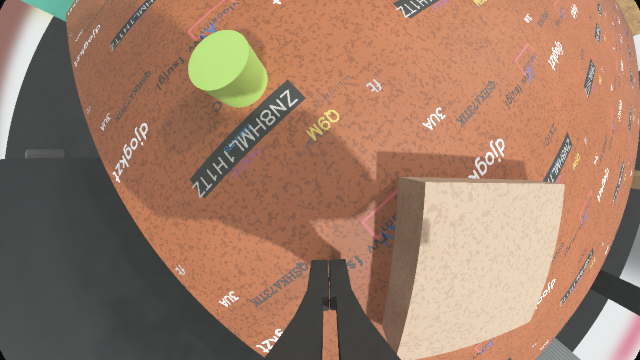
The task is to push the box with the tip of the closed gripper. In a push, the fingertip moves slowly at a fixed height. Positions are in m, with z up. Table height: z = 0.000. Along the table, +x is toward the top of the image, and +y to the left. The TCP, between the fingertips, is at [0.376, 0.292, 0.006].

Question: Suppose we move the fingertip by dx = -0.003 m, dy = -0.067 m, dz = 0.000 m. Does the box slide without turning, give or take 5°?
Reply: Yes

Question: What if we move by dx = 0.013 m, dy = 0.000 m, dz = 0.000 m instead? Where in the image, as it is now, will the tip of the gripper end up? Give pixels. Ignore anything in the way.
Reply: [328, 243]

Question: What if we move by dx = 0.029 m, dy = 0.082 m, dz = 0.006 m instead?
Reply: [183, 211]
